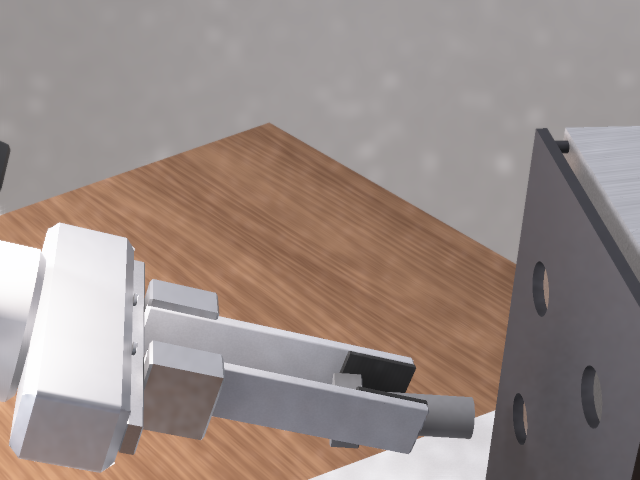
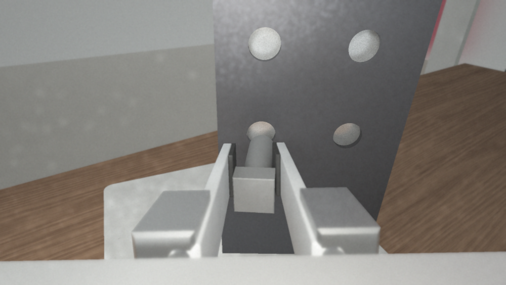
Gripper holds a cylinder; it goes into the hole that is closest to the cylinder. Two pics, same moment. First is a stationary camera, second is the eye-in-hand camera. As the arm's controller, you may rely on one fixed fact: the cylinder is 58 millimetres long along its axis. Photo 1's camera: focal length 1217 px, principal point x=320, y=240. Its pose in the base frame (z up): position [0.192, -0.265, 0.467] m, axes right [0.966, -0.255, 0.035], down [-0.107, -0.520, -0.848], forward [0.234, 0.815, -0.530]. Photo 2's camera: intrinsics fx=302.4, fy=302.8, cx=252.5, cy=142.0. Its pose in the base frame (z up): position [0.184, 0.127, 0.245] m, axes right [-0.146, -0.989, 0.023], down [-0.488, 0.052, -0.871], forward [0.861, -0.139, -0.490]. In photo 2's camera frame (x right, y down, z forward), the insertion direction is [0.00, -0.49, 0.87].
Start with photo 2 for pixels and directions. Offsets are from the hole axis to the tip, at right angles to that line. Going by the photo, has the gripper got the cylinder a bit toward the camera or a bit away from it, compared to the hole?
A bit toward the camera, 2 mm.
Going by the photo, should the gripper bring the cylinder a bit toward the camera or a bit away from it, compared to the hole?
A bit away from the camera, 2 mm.
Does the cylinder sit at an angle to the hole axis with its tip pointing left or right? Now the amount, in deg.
6° right
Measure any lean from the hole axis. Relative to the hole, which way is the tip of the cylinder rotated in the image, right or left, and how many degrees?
Right, 6 degrees
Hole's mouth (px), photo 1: x=519, y=419
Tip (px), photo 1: x=470, y=418
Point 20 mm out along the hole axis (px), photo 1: x=472, y=421
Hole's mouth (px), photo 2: x=261, y=134
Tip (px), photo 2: x=261, y=146
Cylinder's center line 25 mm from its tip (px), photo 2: x=258, y=164
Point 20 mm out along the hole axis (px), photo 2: x=261, y=147
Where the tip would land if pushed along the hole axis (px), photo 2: x=260, y=132
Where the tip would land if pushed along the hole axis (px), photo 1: x=520, y=415
